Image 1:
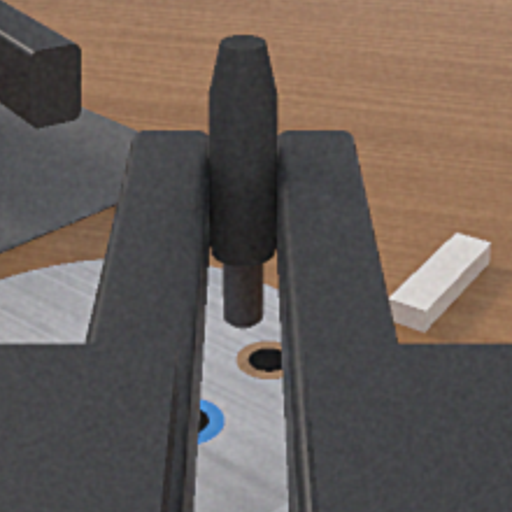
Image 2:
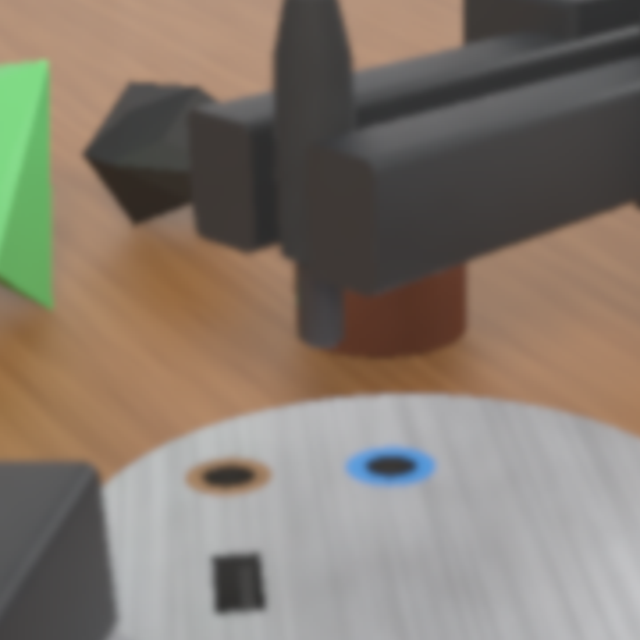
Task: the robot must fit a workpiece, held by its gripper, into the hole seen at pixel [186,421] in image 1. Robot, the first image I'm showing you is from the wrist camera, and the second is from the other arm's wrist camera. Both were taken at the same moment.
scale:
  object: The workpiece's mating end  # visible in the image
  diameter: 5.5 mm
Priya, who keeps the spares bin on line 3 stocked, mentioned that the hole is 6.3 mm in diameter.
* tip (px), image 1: [243, 321]
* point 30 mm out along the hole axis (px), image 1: [181, 229]
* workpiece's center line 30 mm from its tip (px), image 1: [243, 117]
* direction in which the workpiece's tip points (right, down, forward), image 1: [0.00, 0.92, 0.39]
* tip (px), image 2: [321, 342]
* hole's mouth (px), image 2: [391, 466]
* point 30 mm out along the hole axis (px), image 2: [387, 221]
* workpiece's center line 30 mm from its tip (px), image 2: [313, 85]
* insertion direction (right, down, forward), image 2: [-0.04, 0.91, 0.42]
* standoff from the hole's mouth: 14 mm
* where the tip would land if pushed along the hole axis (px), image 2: [325, 454]
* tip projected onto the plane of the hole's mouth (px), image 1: [243, 407]
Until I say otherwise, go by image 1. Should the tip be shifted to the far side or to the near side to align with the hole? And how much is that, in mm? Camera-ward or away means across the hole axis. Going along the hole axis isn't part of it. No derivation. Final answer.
near side, 3 mm
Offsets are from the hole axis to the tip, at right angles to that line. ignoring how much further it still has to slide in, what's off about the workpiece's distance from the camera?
it's too far
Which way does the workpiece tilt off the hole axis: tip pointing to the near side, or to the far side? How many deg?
0 degrees
